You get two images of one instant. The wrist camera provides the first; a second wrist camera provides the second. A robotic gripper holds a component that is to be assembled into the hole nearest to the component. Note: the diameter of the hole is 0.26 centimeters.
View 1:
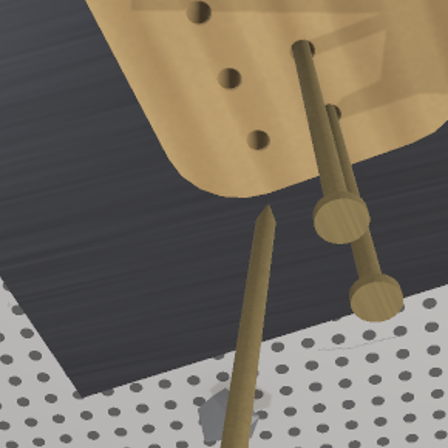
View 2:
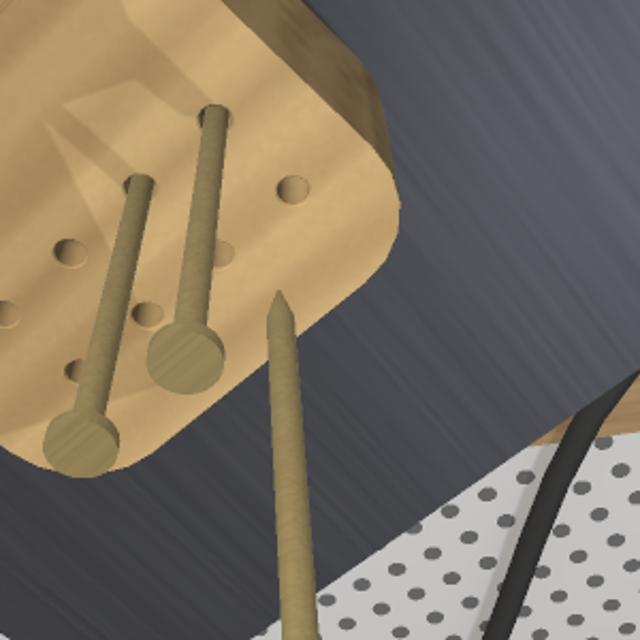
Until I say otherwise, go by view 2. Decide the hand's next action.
Swing the component's tail end 3 degrees to the left and 8 degrees nearer to the camera, pivoting on its leading end. Shift the component 1.1 mm to the right. Then push it straight in.
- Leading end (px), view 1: [268, 205]
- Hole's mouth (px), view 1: [257, 140]
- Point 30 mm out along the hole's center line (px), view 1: [276, 322]
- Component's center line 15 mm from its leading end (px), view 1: [253, 306]
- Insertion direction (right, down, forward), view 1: [0.02, -0.46, 0.89]
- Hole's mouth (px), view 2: [293, 191]
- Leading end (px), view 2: [278, 291]
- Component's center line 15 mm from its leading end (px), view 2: [289, 456]
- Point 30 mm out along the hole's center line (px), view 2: [295, 436]
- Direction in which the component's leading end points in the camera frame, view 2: [-0.07, -0.60, 0.80]
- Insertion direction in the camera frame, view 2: [-0.02, -0.49, 0.87]
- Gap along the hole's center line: 14.5 mm
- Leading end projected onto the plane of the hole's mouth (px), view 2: [279, 192]
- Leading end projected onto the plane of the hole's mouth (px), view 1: [260, 133]

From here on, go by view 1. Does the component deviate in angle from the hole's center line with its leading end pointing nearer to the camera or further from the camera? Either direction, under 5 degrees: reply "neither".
neither
